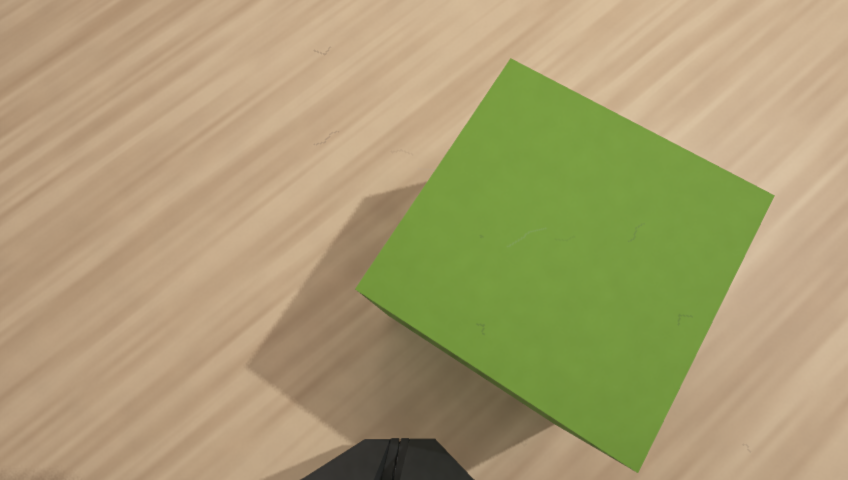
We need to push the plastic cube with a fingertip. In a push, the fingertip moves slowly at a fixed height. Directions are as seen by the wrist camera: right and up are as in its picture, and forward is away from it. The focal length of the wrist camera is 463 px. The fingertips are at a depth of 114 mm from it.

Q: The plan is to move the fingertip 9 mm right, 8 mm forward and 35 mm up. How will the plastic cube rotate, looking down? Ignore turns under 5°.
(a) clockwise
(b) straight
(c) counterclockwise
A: a
